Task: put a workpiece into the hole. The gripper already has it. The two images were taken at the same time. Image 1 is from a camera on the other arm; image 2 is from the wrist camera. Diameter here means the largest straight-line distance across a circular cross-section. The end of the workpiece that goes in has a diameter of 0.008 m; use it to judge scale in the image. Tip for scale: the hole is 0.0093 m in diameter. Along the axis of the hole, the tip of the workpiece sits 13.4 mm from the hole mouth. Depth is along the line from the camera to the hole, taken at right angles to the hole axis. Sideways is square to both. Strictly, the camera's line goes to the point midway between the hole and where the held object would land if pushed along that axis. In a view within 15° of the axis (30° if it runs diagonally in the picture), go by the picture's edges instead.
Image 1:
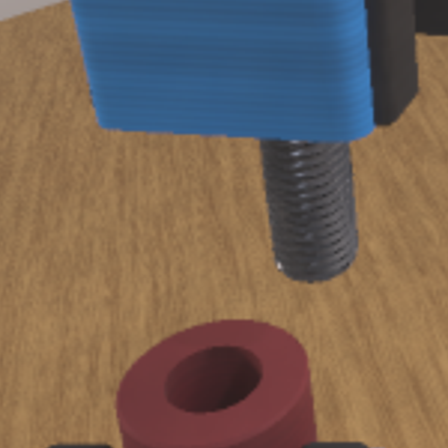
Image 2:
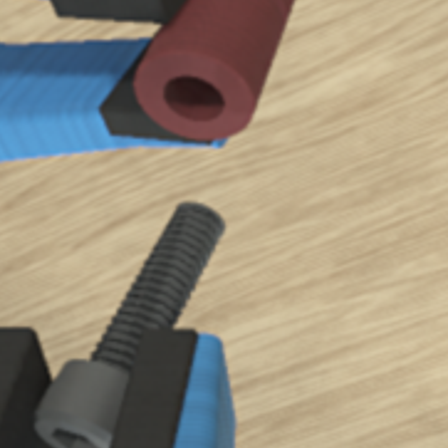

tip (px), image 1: x=317, y=253
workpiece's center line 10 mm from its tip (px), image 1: x=308, y=177
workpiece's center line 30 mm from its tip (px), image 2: x=92, y=416
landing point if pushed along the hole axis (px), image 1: x=327, y=362
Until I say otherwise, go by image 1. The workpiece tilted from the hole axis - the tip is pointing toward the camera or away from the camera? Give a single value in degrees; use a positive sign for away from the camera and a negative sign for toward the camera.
10.1
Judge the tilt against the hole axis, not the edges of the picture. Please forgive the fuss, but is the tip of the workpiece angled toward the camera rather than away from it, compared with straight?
No
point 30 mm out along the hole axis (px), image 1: x=173, y=115
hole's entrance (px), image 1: x=214, y=378
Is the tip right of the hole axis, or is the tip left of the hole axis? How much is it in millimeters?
right, 10.8 mm
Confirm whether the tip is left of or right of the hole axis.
right
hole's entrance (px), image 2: x=193, y=98
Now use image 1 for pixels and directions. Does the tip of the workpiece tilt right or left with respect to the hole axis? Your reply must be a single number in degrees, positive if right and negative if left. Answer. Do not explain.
0.9
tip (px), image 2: x=201, y=217
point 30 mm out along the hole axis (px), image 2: x=120, y=266
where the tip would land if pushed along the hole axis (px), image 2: x=227, y=148
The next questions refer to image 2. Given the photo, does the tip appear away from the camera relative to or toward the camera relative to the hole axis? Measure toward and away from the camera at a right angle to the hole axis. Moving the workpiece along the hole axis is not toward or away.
away
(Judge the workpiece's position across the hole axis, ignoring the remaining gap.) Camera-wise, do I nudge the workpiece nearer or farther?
nearer
